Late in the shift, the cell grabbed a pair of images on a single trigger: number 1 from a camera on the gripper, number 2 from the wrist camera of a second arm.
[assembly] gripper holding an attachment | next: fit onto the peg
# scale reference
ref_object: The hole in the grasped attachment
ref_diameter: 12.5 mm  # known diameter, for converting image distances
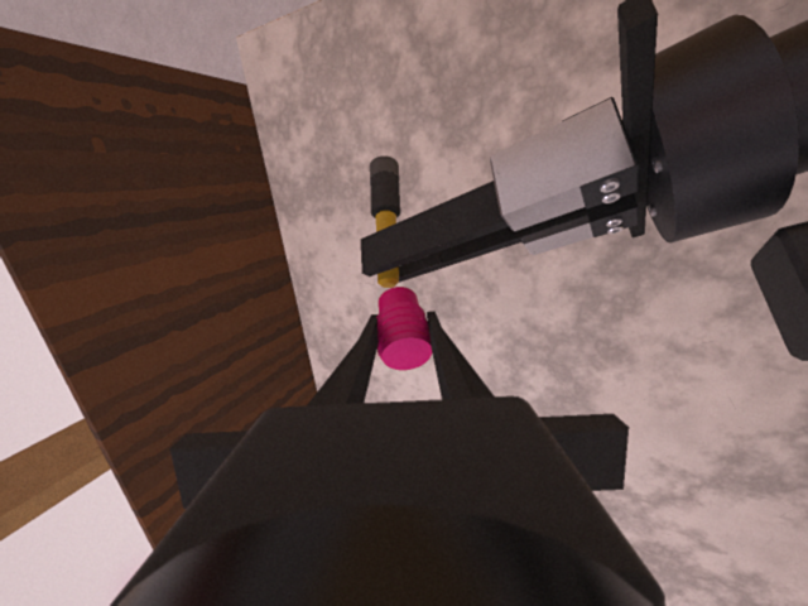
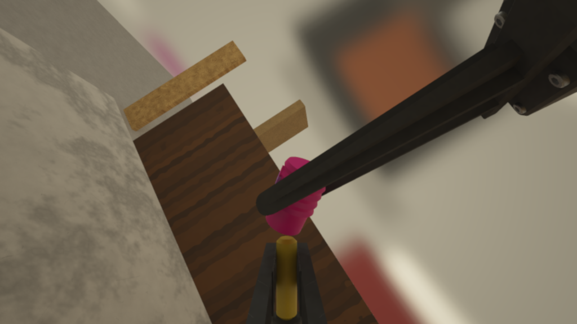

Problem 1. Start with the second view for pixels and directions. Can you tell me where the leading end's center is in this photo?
(283, 222)

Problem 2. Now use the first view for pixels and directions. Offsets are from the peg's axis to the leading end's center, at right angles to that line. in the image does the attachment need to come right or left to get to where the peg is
left

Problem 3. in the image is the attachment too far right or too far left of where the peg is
too far right

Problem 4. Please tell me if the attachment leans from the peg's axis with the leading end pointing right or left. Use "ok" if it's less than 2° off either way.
Left

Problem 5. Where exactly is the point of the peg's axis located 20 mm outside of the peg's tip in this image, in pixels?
(389, 321)

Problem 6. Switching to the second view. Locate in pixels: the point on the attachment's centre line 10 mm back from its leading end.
(290, 208)

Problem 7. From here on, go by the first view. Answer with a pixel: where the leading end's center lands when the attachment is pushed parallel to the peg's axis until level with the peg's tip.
(397, 284)

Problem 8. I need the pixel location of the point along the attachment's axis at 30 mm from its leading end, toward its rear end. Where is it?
(405, 344)

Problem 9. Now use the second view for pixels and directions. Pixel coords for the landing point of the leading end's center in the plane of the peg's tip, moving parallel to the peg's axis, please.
(283, 239)

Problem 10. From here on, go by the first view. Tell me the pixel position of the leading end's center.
(397, 301)

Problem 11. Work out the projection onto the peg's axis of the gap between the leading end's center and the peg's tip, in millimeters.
9.6 mm

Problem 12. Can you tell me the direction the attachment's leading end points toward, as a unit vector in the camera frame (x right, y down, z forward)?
[-0.13, -0.67, 0.73]

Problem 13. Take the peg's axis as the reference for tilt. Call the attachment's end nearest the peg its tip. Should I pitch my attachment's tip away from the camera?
No.

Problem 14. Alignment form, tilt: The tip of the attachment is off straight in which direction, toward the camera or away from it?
The tip is off straight by 31° away from the camera.

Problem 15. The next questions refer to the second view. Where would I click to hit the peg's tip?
(286, 237)

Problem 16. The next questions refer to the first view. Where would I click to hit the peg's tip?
(388, 285)

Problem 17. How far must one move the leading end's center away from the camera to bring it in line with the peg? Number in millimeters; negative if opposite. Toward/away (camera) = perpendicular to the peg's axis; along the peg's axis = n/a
1.0

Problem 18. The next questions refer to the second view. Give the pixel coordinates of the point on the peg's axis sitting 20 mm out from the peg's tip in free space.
(286, 203)
